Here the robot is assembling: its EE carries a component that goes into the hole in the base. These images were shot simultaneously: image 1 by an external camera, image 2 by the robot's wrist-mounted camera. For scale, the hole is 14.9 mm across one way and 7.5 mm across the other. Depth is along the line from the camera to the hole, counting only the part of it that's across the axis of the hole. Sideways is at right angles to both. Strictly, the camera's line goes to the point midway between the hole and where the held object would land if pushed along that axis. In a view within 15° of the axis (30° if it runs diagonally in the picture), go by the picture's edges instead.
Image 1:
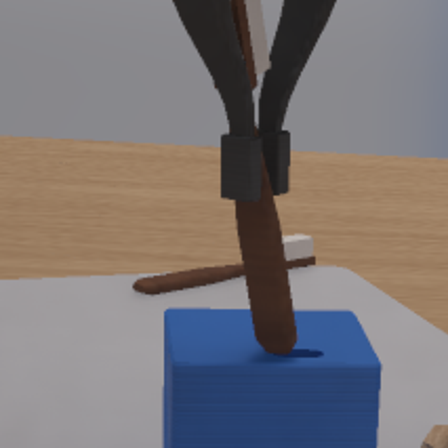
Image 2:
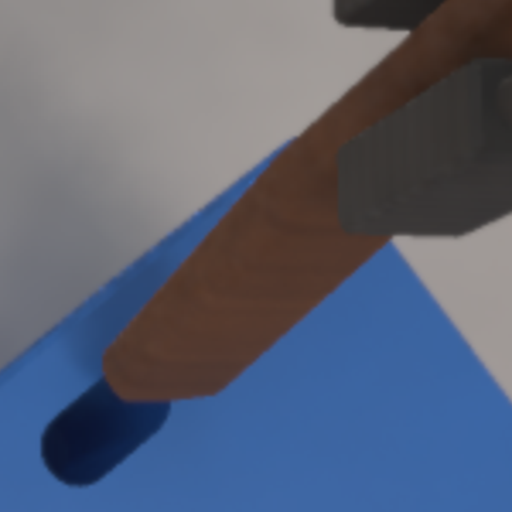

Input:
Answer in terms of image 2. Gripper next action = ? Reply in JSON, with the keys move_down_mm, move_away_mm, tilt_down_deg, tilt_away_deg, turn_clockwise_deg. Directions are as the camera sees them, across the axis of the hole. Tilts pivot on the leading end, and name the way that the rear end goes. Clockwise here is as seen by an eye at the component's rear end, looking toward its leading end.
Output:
{"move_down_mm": 1.5, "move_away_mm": -5.6, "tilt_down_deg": 9, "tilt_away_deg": -9, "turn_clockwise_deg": -36}
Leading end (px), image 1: [278, 351]
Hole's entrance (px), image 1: [298, 353]
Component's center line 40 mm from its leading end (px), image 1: [257, 220]
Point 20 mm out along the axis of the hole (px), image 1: [300, 285]
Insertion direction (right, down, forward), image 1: [-0.07, 0.93, 0.35]
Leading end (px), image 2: [150, 384]
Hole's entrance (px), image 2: [106, 424]
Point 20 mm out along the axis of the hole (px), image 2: [179, 387]
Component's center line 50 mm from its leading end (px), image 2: [438, 95]
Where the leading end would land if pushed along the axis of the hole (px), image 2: [147, 385]
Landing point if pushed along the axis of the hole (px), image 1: [278, 353]
